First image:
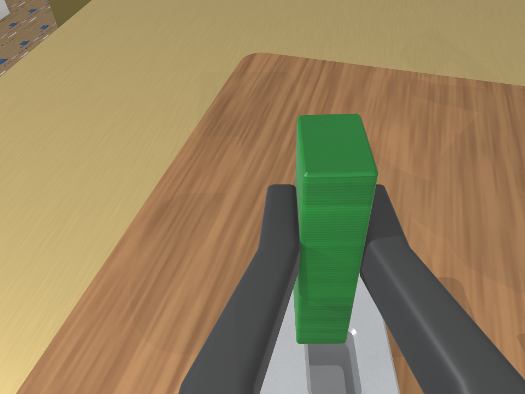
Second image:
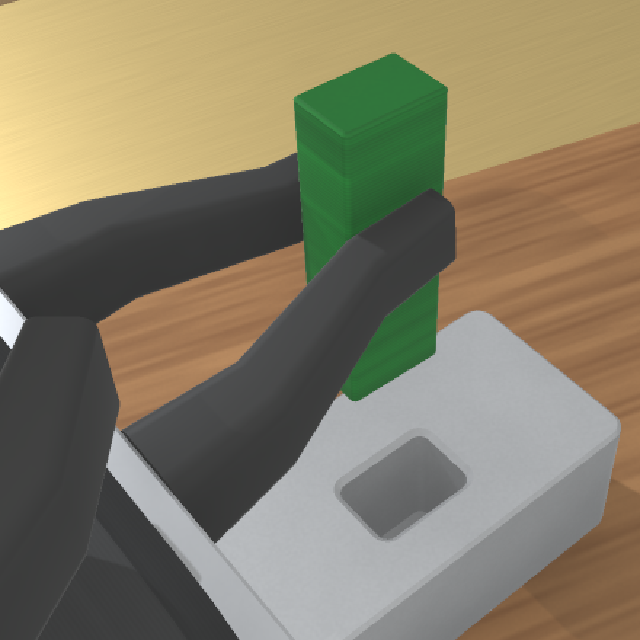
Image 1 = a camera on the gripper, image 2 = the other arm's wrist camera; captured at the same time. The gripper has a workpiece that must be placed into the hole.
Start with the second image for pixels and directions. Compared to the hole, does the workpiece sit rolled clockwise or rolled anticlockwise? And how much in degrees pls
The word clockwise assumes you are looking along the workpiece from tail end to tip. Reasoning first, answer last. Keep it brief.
Across its tip, its midline runs from (334, 383) to (412, 336)
Matched to the hole, that would run from (334, 383) to (412, 336)
So it's rolled about 0°
Final answer: 0 degrees

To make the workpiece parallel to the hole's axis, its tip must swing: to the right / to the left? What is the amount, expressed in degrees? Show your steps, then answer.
Tip at (374, 359)
50 mm back along its center line: (371, 128)
If it were straight, that would be at (361, 139)
The difference has a component of 10.4 px to the right
At about 6.77 px/mm, that's 10.4 / 6.77 = 1.5 mm
Its tail end leans asin(1.5 / 50) = 2° that way, so its tip points to the left
Final answer: Right, 2 degrees

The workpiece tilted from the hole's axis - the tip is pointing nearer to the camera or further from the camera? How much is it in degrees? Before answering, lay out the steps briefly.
If it were straight, the workpiece would be seen about 40° from end-on
It's seen about 43° from end-on
Its tail end leans 43 - 40 = 3° further from the camera, so its tip points nearer to the camera
Final answer: Nearer, 3 degrees

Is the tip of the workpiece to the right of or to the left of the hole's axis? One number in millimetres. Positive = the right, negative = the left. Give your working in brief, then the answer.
Tip at (374, 359), hole at (403, 482)
Gap along the axis ≈ 31.1 mm
Pushed straight in, it lands at (380, 458)
Its miss has a component of 22.4 px to the left
Scale that way ≈ 5.0 px/mm
Offset = 22.4 / 5.0 = 4.5 mm
Final answer: -4.5

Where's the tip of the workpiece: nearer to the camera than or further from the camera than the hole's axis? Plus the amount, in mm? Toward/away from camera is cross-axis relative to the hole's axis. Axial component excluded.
Further, 6.0 mm

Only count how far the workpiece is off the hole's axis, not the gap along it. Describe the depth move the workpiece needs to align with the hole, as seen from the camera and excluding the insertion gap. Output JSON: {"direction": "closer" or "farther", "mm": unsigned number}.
{"direction": "closer", "mm": 6.0}
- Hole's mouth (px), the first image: (333, 360)
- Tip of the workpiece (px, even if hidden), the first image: (318, 311)
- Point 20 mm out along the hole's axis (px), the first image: (340, 331)
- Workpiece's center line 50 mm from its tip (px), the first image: (331, 168)
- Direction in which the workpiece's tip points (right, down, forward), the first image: [0.03, 0.74, 0.67]
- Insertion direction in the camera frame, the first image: [0.01, 0.70, 0.71]
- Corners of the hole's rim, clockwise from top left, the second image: (335, 487), (420, 428), (472, 476), (385, 540)
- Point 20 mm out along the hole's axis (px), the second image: (401, 421)
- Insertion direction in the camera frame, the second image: [0.02, 0.65, 0.76]
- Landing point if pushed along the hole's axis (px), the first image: (310, 360)

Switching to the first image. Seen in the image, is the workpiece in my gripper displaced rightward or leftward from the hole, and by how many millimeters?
Leftward, 7.2 mm
